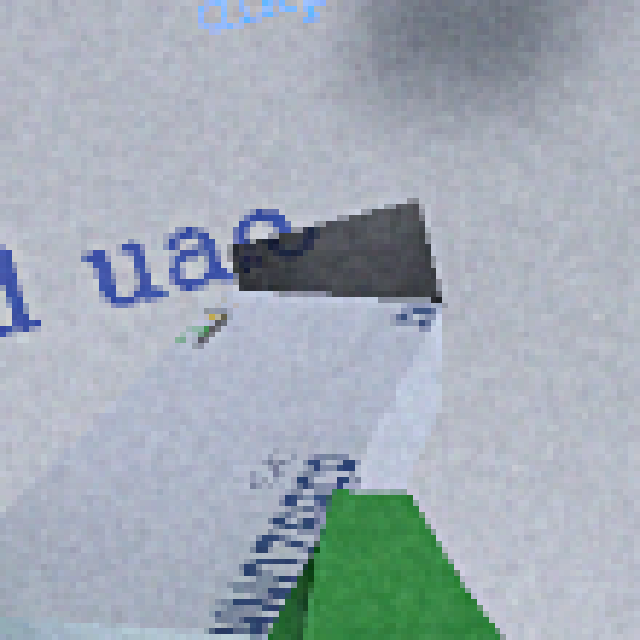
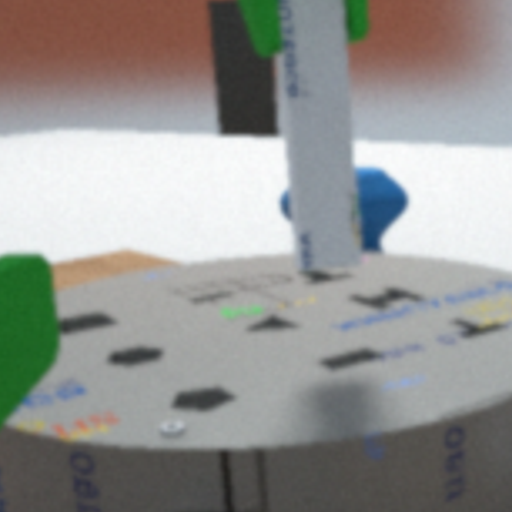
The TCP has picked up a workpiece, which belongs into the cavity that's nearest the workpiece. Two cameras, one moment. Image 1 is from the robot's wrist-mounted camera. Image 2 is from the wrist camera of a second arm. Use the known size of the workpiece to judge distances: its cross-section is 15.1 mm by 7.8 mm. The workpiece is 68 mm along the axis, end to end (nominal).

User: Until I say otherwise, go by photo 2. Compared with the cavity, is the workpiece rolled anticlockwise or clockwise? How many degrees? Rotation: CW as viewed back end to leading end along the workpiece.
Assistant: clockwise, 16°
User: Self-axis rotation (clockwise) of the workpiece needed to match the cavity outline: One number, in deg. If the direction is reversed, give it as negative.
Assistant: -16
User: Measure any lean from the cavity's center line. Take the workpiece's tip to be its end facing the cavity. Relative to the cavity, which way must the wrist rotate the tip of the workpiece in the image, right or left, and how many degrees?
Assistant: Left, 2 degrees
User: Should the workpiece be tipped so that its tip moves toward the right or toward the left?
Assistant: Its tip should move toward the left.
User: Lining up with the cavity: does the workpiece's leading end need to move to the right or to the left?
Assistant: right
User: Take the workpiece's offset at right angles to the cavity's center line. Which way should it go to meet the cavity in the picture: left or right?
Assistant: Right
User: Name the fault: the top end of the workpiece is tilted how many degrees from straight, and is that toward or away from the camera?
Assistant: 5 degrees away from the camera
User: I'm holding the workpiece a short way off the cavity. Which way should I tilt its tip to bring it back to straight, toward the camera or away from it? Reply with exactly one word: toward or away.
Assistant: away
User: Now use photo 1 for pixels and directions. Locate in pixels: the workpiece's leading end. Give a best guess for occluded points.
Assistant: (335, 348)
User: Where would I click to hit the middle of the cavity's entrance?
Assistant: (335, 277)
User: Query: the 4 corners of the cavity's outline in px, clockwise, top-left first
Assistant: (227, 247), (418, 199), (444, 307), (254, 352)
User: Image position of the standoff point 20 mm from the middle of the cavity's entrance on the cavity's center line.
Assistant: (293, 305)
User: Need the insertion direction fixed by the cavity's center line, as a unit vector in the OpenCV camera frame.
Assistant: [0.15, -0.26, 0.95]
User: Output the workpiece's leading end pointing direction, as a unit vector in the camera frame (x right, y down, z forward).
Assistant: [0.15, -0.35, 0.93]
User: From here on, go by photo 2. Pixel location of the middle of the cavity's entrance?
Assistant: (350, 358)
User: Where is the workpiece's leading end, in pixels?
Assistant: (328, 266)
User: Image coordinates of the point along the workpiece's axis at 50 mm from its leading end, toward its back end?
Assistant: (311, 56)
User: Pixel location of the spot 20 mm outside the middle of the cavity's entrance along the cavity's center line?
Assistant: (347, 282)
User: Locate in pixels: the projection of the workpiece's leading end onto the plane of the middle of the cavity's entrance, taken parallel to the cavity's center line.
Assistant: (333, 358)
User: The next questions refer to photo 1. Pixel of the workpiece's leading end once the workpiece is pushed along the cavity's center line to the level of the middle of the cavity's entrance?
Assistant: (380, 309)
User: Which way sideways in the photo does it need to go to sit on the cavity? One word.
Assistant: left
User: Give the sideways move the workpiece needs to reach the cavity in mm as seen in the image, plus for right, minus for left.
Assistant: -3.7 mm
